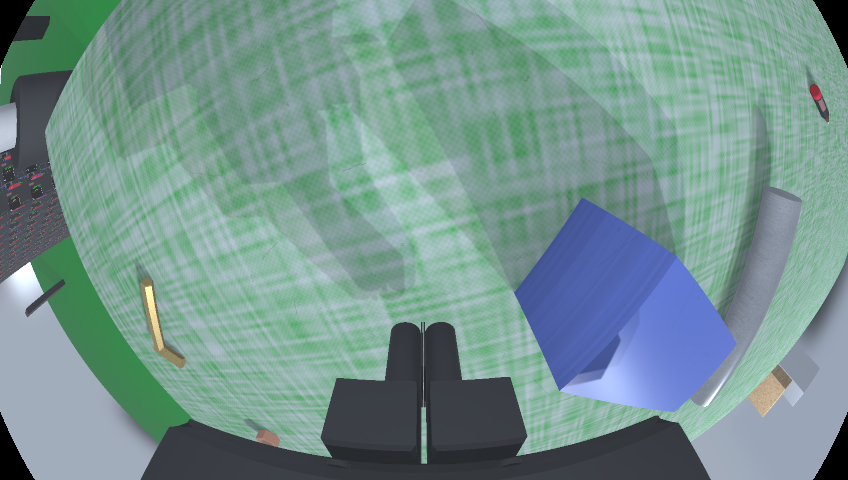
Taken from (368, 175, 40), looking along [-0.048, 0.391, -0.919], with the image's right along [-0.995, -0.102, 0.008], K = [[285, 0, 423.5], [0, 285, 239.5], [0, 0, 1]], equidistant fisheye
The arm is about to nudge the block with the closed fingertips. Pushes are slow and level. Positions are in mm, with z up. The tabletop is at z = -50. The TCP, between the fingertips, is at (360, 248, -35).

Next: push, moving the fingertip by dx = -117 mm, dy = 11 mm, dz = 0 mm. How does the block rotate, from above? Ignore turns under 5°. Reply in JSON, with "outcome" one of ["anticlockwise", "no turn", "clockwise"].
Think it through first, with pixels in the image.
The push goes from (423, 345) to (645, 353).
In the image, it goes mostly right.
The center of mass is at (646, 325). Projected to the push's height, it's at (635, 312).
The push's line passes below the center of mass.
Pushing right, below the center of mass, turns it counterclockwise.
Answer: {"outcome": "anticlockwise"}

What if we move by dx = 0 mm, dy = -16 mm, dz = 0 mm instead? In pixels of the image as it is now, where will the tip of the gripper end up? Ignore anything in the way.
(428, 310)

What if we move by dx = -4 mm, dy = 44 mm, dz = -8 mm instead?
(421, 397)

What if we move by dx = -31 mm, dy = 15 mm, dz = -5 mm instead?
(492, 364)
